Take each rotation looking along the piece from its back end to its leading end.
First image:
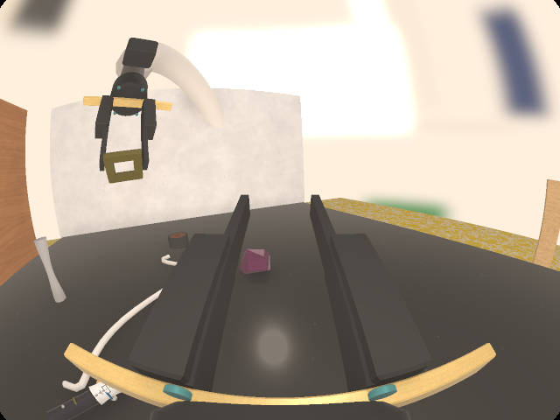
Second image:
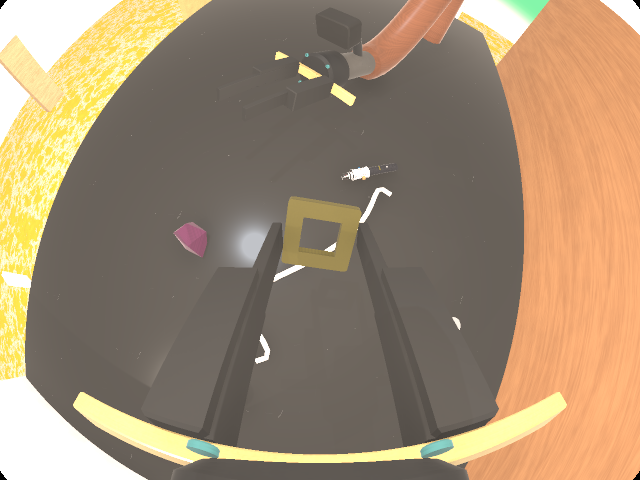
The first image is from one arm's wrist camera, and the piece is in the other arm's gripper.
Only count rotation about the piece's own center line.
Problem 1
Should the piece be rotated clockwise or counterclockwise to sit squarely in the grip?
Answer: counterclockwise
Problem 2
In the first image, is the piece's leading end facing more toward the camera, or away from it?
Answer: toward
